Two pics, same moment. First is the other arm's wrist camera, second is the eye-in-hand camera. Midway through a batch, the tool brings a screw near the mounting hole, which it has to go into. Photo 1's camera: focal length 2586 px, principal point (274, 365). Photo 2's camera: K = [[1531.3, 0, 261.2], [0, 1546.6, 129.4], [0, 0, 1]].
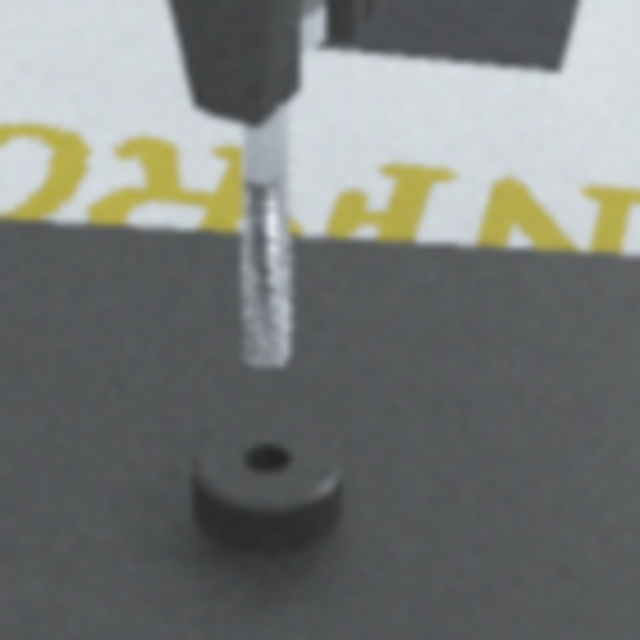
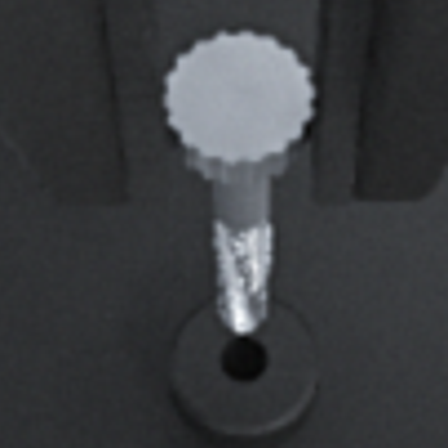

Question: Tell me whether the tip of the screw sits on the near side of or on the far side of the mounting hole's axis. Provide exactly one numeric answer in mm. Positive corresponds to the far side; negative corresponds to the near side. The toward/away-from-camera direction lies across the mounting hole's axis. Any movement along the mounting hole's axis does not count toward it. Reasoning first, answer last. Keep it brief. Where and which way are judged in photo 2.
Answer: Photo 2: leading end at (243, 309), mounting hole at (244, 359)
Photo 1: leading end at (266, 356), mounting hole at (267, 458)
Let g be the gap along the axis, d the offset away from photo 2's camera, and s the offset to the right in photo 2
s ≈ 0.0 mm
In photo 2 it looks 3.1 mm out along the axis: 0.36 g + 0.93 d = 3.1
In photo 1 it looks 6.7 mm out along the axis: 0.8 g + 0.27 d + 0.53 s = 6.7
Solving: g = 8.3 mm, d = 0.1 mm
So: 0.1
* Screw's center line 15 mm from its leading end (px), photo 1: (265, 157)
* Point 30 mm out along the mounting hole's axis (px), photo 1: (265, 61)
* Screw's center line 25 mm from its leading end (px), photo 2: (239, 105)
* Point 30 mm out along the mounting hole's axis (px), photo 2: (241, 139)
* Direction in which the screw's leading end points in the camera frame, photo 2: [0.00, 0.49, 0.87]
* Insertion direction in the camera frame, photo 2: [0.00, 0.49, 0.87]
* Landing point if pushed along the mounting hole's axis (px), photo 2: (244, 359)
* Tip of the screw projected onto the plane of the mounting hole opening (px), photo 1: (267, 458)
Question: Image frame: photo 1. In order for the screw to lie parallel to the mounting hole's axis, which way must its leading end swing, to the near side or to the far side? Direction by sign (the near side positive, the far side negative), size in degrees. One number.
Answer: 0
